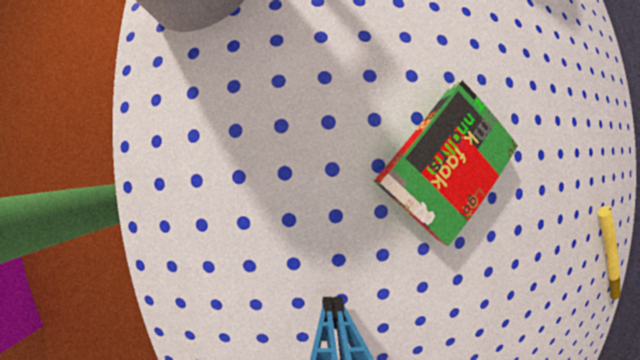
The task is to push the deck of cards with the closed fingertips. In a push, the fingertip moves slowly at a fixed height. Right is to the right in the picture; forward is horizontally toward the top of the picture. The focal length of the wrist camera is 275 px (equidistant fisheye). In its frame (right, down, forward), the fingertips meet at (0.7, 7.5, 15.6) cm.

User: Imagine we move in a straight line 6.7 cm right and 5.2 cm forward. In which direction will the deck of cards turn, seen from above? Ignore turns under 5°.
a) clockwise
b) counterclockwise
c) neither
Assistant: b

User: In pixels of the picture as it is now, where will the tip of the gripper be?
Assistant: (441, 217)

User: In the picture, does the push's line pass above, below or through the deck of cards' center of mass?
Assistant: Below it

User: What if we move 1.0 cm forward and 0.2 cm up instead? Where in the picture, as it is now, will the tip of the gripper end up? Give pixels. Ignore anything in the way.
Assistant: (332, 289)

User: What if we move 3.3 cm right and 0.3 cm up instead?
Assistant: (386, 301)
